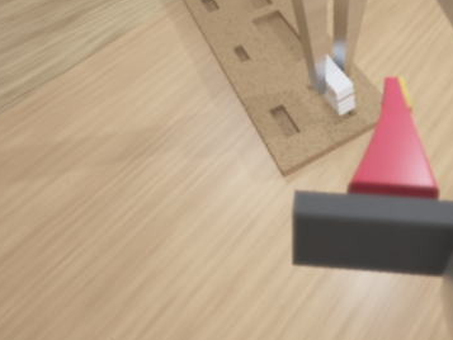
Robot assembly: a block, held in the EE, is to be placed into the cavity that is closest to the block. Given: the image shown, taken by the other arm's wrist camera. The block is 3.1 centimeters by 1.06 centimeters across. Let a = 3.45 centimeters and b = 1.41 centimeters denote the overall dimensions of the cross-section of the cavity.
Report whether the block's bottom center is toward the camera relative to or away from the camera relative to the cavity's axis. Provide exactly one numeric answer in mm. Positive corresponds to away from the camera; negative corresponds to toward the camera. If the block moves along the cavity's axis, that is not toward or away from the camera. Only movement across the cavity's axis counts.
-4.1
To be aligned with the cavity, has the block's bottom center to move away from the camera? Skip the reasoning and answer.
Yes
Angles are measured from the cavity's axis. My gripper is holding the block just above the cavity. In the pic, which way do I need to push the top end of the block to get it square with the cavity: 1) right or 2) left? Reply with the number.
1
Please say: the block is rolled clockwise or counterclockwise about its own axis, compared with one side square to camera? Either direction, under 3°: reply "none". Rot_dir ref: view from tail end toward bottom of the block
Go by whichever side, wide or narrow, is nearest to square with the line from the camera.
Counterclockwise
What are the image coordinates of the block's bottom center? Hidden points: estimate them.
(333, 94)
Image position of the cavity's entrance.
(328, 98)
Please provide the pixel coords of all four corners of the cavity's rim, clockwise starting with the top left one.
(306, 85), (324, 76), (352, 112), (333, 122)
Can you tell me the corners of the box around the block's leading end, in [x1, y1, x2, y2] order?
[314, 75, 353, 115]
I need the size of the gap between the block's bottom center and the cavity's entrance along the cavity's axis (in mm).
9.9 mm
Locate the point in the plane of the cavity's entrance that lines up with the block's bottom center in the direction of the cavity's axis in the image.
(333, 103)
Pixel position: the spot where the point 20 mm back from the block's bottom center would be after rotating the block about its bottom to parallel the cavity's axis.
(334, 74)
